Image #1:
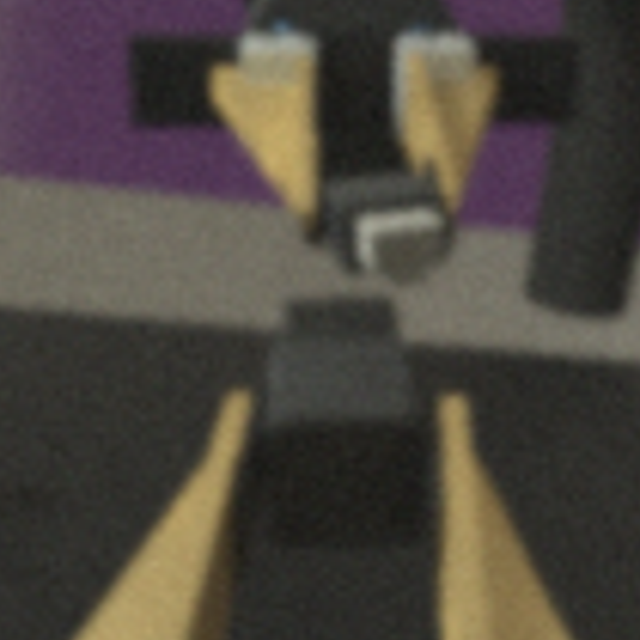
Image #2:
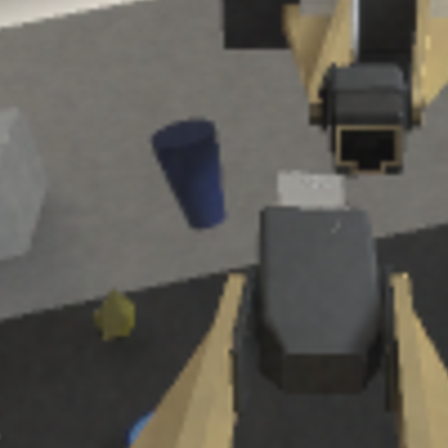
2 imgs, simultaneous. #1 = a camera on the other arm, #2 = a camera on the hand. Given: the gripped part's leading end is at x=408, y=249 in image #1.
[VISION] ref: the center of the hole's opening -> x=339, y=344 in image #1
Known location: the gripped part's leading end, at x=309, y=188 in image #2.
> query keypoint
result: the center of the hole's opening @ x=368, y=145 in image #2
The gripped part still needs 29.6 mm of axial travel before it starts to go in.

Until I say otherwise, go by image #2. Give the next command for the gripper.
Swing the gripped part's rear end 5° to the left and 12° toward the viewer, pivoting on its tip. Turn it 5° anticlockwise, as seen from its rear end. Shift the gripped part 11 mm to the right and 1 mm away from the viewer. Then slide it straight in.
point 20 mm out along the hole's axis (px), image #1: x=336, y=284
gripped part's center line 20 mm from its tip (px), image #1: x=390, y=229
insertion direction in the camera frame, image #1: [0.06, 0.45, -0.89]
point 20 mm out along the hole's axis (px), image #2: x=369, y=178
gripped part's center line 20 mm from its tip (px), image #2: x=314, y=253
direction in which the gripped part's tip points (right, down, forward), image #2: [-0.08, -0.61, 0.79]
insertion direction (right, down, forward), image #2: [0.00, -0.43, 0.90]
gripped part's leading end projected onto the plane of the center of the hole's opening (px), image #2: x=315, y=138
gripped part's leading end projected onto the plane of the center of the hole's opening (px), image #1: x=424, y=331
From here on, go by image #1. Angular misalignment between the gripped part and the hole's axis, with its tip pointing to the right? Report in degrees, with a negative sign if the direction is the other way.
+6
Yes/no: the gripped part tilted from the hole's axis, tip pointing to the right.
yes
